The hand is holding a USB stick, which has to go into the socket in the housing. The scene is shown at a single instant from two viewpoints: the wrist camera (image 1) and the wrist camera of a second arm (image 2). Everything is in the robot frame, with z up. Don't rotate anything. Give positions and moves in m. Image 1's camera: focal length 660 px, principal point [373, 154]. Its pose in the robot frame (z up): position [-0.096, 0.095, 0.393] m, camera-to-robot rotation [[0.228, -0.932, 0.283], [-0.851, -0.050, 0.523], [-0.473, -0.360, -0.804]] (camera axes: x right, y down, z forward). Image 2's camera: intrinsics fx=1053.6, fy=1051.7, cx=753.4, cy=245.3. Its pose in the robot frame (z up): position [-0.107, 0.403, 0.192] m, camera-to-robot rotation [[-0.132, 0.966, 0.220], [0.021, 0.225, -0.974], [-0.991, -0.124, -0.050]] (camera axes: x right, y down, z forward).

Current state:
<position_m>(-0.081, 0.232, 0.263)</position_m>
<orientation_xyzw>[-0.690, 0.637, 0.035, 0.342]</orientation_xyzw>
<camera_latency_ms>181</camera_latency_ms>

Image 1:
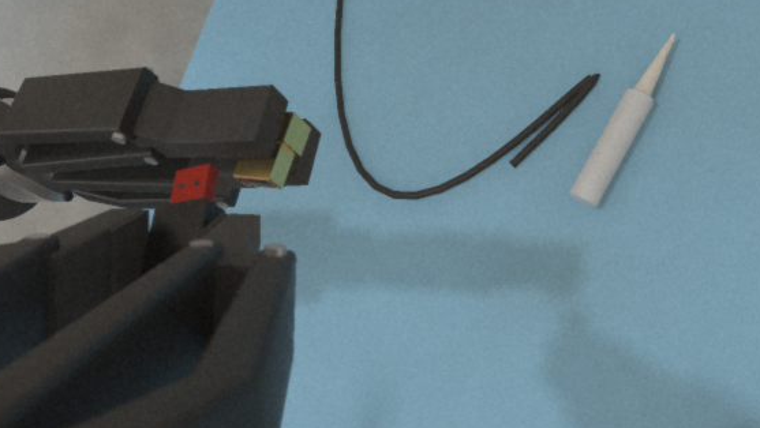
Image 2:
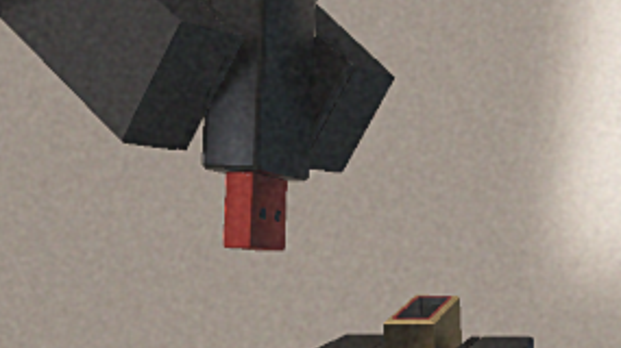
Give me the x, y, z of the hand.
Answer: (-0.081, 0.232, 0.263)
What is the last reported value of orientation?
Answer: [-0.690, 0.637, 0.035, 0.342]
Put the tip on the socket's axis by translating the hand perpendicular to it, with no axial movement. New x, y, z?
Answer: (-0.084, 0.234, 0.236)
